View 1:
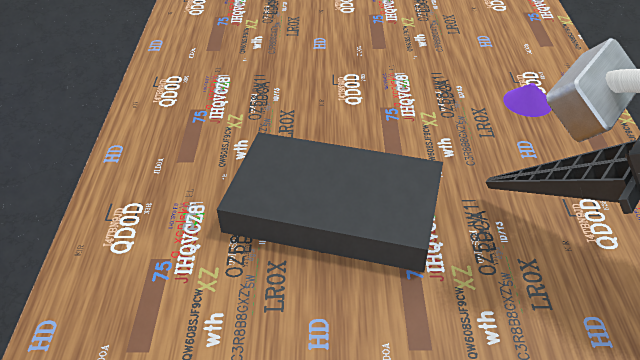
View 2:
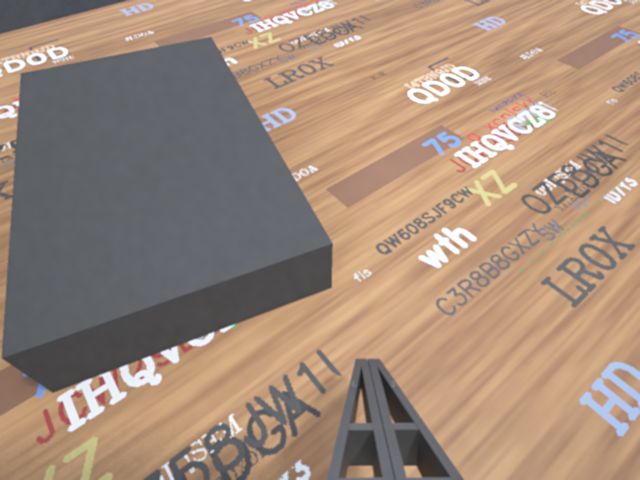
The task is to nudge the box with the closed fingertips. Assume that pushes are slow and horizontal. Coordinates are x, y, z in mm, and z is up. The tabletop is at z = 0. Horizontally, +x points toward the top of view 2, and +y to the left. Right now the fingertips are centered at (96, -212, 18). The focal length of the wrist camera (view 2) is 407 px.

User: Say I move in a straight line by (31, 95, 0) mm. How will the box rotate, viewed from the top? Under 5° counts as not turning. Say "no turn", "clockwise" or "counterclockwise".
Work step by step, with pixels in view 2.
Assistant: The push goes from (367, 368) to (75, 278).
In view 2, it goes mostly left.
The center of mass is at (154, 165). Projected to the push's height, it's at (150, 156).
The push's line passes below the center of mass.
Pushing left, below the center of mass, turns it clockwise.
Answer: clockwise

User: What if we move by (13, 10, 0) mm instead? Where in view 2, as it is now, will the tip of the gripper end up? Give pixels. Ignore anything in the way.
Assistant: (332, 327)
